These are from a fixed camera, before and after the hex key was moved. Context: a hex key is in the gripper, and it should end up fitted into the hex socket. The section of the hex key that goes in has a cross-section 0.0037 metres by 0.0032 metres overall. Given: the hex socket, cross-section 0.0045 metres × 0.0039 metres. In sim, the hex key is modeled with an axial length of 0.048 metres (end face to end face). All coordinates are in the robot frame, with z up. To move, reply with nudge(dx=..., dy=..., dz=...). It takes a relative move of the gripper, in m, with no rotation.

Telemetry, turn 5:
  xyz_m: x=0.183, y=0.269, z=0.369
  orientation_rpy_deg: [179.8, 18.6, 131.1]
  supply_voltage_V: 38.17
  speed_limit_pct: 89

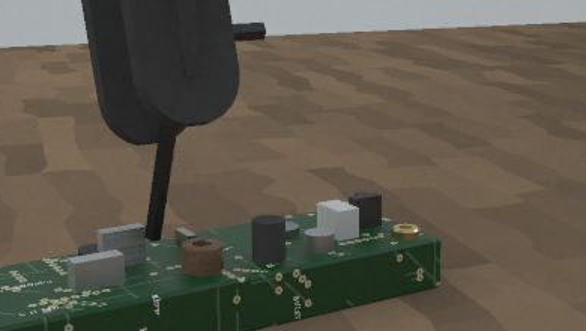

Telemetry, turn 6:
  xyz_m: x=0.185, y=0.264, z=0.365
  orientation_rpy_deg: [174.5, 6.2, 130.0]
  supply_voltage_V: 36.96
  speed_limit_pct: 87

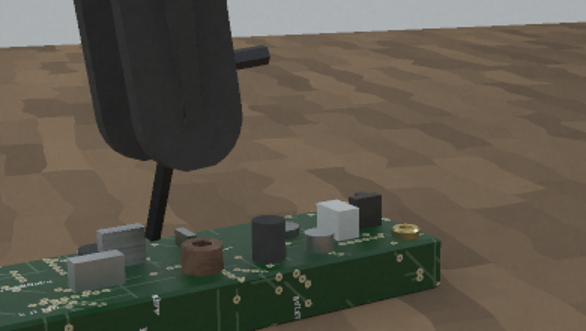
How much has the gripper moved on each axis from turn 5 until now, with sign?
x=0.002, y=-0.005, z=-0.004

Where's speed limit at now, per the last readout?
87%
